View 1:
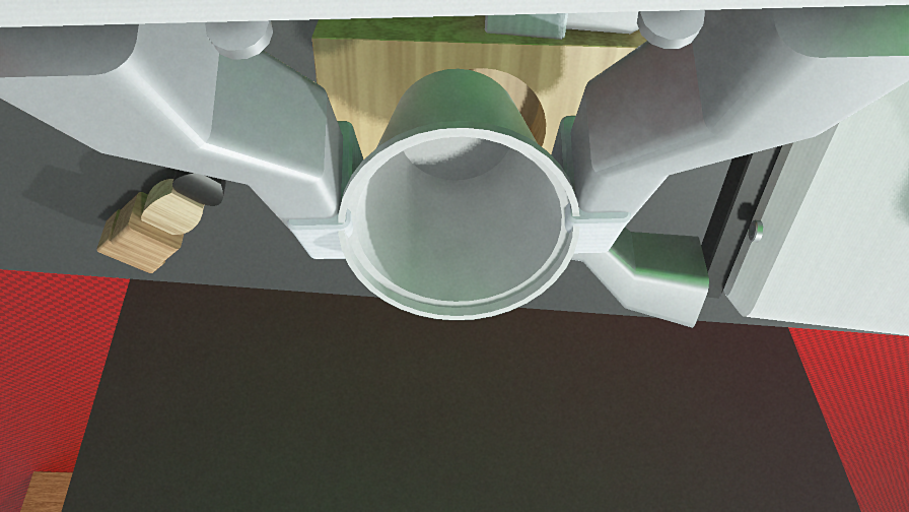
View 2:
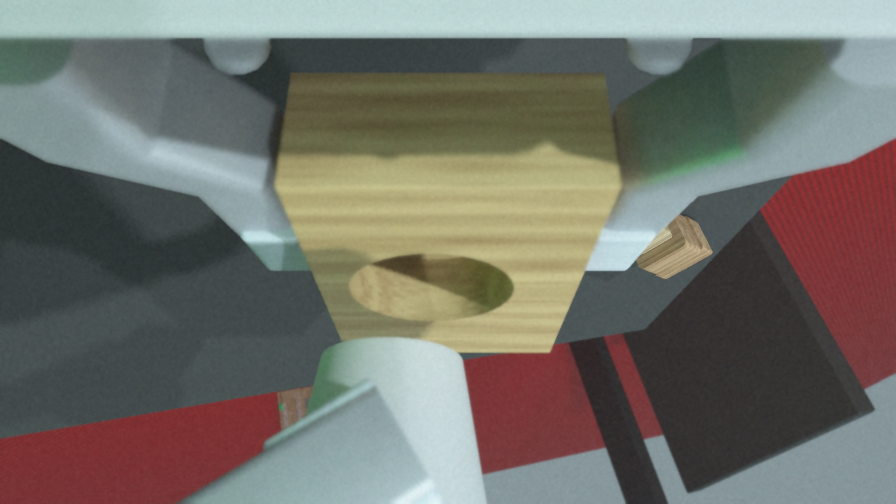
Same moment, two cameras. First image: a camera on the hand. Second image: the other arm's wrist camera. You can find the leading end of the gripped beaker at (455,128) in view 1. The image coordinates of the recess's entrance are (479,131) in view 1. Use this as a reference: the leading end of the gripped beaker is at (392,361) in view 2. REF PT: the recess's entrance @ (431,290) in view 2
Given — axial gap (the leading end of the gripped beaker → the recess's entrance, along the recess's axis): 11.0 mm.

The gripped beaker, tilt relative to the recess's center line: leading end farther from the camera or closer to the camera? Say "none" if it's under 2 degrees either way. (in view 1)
none

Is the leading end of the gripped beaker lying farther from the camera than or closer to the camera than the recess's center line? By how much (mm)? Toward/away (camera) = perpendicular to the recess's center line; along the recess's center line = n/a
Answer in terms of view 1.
closer, 7 mm

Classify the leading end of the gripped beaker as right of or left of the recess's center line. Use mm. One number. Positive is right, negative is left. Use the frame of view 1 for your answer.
-5

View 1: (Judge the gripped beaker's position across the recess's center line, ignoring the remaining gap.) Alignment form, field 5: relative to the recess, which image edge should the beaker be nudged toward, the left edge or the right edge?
Right edge

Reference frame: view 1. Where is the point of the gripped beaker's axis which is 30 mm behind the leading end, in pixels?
(458,222)

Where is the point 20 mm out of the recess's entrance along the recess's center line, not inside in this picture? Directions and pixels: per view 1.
(483,185)

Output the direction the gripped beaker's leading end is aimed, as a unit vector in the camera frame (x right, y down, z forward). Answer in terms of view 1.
[-0.01, -0.64, 0.77]

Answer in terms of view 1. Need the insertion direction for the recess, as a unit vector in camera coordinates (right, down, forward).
[-0.01, -0.65, 0.76]

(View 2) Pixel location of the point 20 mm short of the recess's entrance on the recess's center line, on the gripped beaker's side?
(430,406)

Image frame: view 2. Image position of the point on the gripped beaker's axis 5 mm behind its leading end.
(390,390)

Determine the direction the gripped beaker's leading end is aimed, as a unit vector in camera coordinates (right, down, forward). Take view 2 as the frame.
[0.00, -0.89, 0.46]

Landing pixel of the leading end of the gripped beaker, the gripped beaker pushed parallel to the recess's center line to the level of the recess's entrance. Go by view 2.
(394,302)

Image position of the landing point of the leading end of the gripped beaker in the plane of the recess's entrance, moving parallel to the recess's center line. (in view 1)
(455,102)
